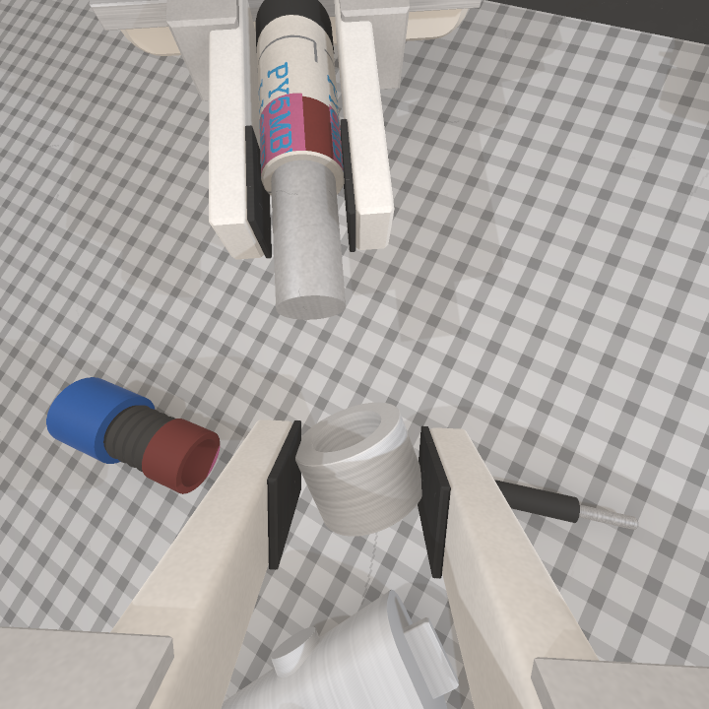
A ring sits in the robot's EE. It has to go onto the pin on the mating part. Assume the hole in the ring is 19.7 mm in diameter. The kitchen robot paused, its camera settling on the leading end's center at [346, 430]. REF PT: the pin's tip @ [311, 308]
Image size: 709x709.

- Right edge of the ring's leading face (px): [399, 409]
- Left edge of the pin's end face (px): [276, 310]
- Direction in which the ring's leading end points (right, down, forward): [-0.35, -0.91, -0.24]
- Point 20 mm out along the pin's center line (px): [315, 380]
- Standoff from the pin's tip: 33.4 mm
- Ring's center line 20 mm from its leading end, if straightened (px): [352, 510]
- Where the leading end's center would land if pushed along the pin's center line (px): [336, 310]

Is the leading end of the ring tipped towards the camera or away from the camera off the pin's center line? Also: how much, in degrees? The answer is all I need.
Towards, 26°

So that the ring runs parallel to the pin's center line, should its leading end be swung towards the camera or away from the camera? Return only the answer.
Away

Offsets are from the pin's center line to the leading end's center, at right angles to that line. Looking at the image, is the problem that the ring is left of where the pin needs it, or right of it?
It's right of it.

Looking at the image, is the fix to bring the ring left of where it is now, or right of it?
The fix is to bring it left.

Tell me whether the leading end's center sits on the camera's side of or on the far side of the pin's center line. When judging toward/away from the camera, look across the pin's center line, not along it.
Far side

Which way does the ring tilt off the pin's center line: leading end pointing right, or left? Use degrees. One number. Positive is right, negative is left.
-18

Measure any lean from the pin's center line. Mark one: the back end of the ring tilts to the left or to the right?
right
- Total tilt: 31°
